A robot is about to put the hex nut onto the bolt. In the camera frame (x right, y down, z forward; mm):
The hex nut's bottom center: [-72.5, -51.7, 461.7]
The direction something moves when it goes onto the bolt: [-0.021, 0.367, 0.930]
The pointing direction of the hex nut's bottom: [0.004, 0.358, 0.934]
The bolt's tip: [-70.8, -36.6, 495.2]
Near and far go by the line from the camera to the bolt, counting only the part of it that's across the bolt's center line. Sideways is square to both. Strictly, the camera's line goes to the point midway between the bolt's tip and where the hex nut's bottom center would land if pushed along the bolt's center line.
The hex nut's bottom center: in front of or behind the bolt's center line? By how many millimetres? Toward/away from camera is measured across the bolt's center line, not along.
2.4 mm behind
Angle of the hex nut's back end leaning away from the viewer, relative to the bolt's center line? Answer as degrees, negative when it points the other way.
0
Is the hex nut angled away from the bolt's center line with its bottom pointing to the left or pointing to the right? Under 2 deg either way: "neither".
neither
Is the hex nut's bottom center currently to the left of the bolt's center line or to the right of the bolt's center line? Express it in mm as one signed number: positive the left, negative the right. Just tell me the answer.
1.9
